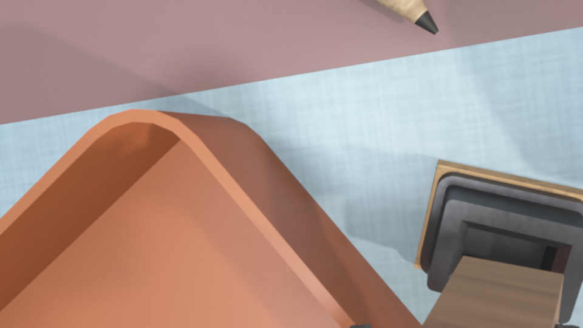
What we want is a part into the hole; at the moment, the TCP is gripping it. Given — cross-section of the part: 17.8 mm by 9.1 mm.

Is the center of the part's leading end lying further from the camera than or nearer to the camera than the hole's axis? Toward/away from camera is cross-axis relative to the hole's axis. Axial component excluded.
Nearer
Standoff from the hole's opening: 1.39 cm
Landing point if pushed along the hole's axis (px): (503, 256)
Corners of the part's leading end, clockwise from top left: (468, 258), (558, 275), (554, 310), (466, 292)
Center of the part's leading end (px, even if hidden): (510, 284)
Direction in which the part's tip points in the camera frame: [0.48, -0.28, 0.83]
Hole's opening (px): (507, 261)
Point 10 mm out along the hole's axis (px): (513, 281)
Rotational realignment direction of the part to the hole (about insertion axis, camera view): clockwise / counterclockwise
clockwise
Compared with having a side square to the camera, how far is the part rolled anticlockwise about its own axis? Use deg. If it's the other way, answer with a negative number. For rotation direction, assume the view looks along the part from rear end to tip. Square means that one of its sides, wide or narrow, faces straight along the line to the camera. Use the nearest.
13
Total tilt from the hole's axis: 15°
